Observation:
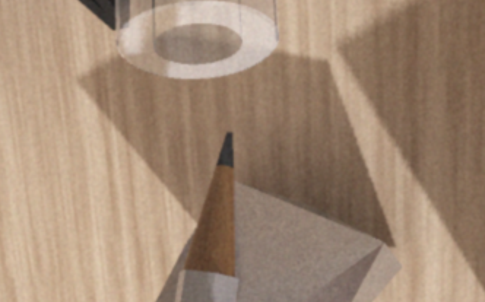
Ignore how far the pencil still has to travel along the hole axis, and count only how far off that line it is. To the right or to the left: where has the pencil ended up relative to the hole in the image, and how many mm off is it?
To the right, 3.9 mm
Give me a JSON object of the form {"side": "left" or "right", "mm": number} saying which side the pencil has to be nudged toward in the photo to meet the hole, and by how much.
{"side": "left", "mm": 3.9}
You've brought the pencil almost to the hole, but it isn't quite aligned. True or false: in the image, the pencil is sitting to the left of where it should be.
False
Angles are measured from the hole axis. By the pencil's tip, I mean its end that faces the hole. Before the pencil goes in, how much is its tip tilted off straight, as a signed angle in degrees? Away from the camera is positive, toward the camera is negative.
-8.0°
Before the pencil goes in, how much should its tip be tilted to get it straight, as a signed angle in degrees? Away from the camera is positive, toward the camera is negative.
+8.0°
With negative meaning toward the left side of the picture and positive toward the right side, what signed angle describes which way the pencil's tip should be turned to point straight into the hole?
-10.7°
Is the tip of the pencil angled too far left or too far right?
Too far right
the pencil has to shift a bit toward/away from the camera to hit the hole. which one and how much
toward, 13.0 mm
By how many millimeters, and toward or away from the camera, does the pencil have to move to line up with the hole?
13.0 mm toward the camera.
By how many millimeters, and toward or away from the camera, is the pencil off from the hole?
13.0 mm away from the camera.
